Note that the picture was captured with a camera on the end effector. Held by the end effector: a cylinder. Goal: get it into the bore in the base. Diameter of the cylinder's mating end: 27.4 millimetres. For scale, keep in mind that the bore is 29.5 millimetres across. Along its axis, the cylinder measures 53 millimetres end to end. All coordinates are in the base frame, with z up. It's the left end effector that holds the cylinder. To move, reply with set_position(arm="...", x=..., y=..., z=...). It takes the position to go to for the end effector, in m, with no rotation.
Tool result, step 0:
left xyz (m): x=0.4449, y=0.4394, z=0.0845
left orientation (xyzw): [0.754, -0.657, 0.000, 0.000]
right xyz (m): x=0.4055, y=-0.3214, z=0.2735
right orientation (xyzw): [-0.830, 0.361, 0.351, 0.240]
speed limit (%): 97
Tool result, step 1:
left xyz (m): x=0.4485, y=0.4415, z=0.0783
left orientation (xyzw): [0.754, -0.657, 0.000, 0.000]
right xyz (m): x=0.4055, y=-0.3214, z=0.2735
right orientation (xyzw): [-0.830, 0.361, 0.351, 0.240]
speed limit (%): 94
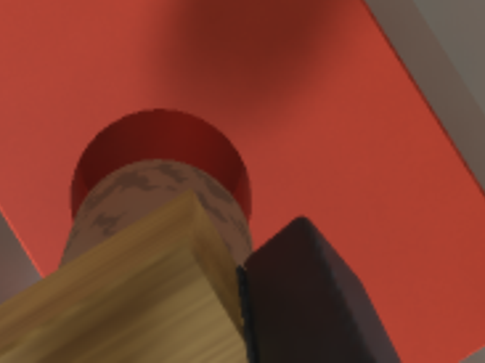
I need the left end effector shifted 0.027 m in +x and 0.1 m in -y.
set_position(arm="left", x=0.4755, y=0.3415, z=0.0783)
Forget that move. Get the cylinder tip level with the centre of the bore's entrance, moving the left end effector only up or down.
set_position(arm="left", x=0.4485, y=0.4415, z=0.0660)
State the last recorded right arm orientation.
[-0.830, 0.361, 0.351, 0.240]
